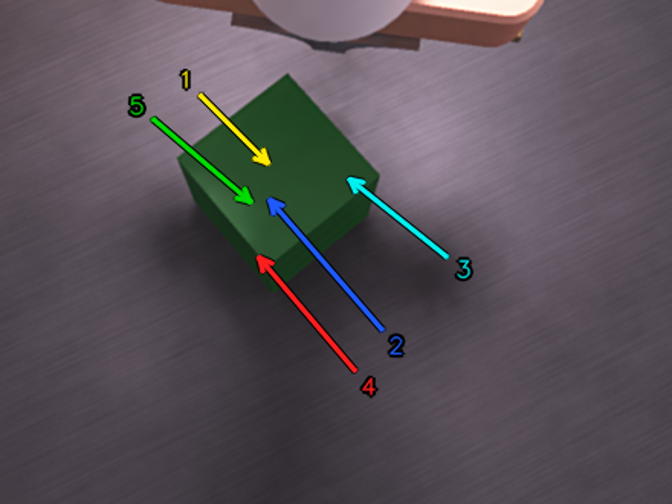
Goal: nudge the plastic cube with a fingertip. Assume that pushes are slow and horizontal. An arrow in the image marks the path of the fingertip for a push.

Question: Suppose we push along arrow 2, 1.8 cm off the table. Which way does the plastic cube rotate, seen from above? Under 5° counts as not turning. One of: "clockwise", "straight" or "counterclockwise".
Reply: clockwise
